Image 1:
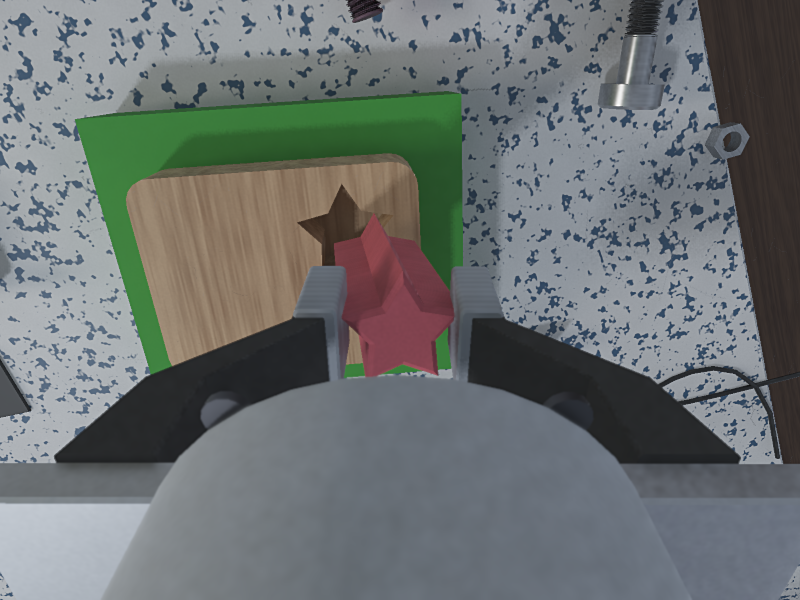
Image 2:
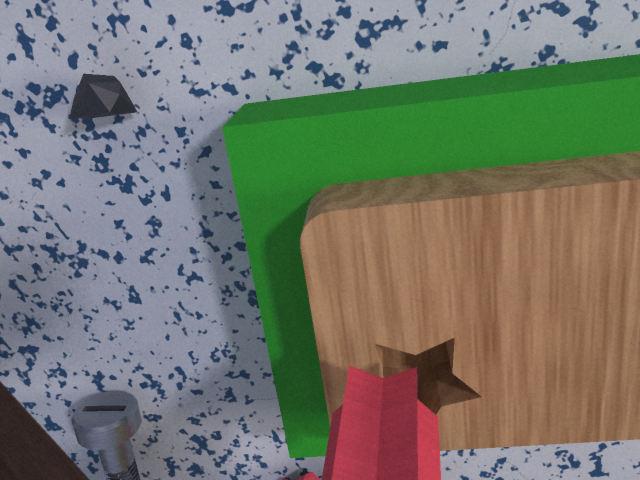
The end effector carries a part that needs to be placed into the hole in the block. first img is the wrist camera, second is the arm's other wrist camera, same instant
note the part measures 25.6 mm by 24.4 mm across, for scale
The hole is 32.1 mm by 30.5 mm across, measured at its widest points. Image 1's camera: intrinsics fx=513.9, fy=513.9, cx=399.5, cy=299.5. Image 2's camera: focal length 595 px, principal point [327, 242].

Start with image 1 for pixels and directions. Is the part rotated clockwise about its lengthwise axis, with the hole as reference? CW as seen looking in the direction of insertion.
yes
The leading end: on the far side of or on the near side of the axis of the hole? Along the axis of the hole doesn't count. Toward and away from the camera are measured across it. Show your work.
Image 1: leading end at [374, 253], hole at [346, 234]
Image 2: leading end at [384, 398], hole at [418, 384]
Let g be the gap along the axis, d the offset away from image 1's camera, and s the offset to the right in image 1
s ≈ 9.1 mm
In image 1 it looks 5.3 mm out along the axis: 0.28 g + 0.96 d - 0.09 s = 5.3
In image 2 it looks 2.4 mm out along the axis: 0.61 g - 0.79 d - 0.1 s = 2.4
Solving: g = 9.9 mm, d = 3.5 mm
=> far side
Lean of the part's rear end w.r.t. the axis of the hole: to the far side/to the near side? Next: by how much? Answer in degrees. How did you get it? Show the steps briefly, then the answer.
If it were straight, the part would be seen about 19° from end-on
It's seen about 16° from end-on
Its rear end leans 19 - 16 = 3° to the near side, so its leading end points to the far side
=> near side, 3°
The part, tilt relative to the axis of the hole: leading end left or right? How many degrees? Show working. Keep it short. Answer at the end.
Leading end at [374, 253]
50 mm back along its center line: [394, 310]
If it were straight, that would be at [379, 322]
The difference has a component of 15.2 px right
At about 4.3 px/mm, that's 15.2 / 4.3 = 3.5 mm
Its rear end leans asin(3.5 / 50) = 4° that way, so its leading end points left
=> left, 4°
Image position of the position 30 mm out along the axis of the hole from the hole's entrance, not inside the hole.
[344, 264]
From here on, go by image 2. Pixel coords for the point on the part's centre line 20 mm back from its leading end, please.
[380, 463]
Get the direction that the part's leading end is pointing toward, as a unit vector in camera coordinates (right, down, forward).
[0.13, -0.46, 0.88]
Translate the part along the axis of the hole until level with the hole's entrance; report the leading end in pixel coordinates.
[383, 373]
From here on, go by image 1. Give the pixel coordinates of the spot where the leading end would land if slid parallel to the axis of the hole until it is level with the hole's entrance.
[373, 244]
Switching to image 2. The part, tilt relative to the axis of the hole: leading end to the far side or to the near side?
near side
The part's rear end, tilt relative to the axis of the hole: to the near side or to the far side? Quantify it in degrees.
far side, 3°
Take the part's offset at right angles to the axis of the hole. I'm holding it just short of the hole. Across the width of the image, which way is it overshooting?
To the left.
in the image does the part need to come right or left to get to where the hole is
right
